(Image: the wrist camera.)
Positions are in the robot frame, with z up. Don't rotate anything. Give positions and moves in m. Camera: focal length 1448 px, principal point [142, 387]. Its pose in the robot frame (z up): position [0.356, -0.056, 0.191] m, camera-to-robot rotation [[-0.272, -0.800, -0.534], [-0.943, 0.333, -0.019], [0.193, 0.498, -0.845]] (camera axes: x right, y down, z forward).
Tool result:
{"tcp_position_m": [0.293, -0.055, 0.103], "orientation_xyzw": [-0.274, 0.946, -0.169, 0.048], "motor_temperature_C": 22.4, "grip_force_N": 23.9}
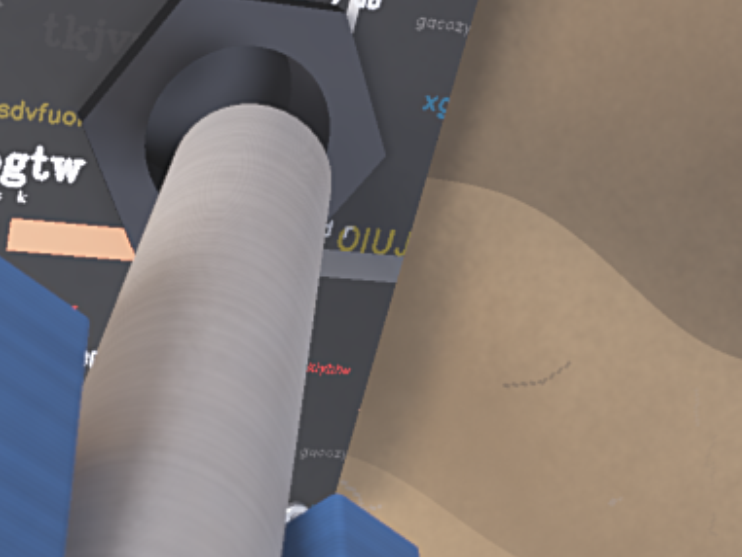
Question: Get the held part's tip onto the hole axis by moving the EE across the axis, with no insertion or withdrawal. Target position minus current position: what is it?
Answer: [0.000, -0.002, 0.000]
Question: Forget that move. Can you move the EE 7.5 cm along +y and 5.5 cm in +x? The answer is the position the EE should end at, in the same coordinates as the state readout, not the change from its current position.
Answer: [0.348, 0.020, 0.103]
